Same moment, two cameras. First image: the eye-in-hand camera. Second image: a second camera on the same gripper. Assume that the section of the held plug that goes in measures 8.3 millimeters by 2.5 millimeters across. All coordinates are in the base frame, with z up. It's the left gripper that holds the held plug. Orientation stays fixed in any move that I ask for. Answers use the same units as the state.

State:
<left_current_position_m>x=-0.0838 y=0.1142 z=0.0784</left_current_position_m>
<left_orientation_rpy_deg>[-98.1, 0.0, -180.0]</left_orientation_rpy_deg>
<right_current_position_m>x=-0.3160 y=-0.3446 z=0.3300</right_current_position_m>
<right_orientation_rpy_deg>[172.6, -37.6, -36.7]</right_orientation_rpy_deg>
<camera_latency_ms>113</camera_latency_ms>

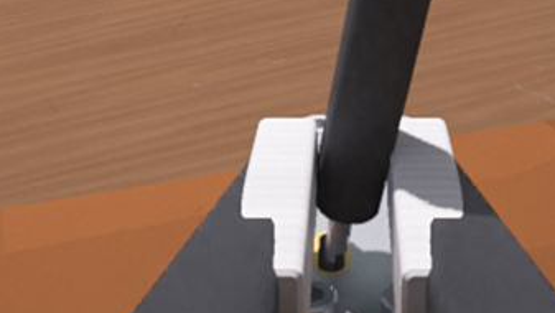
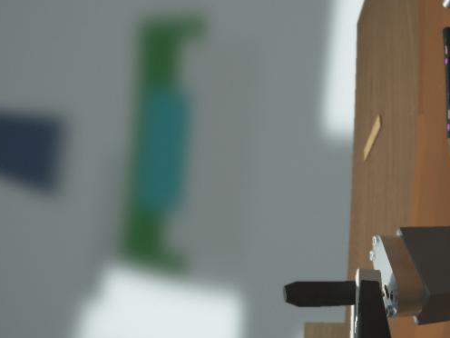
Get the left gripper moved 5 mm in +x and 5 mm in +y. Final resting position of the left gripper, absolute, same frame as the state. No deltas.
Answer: x=-0.0788 y=0.1192 z=0.0784
